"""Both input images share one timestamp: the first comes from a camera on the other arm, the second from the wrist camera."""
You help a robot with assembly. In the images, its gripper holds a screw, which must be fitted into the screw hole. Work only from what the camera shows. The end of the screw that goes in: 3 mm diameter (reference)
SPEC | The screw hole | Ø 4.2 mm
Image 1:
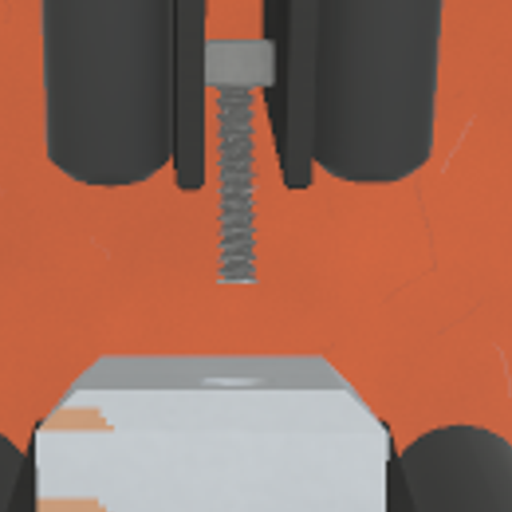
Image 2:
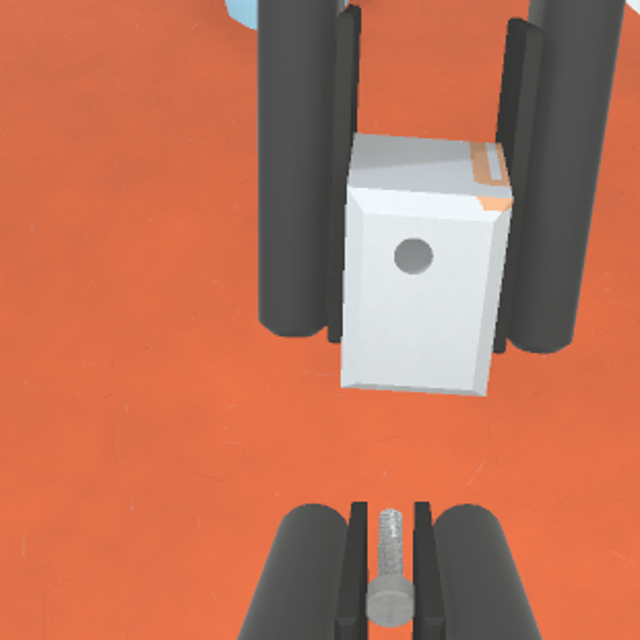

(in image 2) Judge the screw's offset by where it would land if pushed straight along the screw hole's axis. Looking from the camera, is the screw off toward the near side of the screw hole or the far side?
Far side
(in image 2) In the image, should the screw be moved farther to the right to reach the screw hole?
Yes
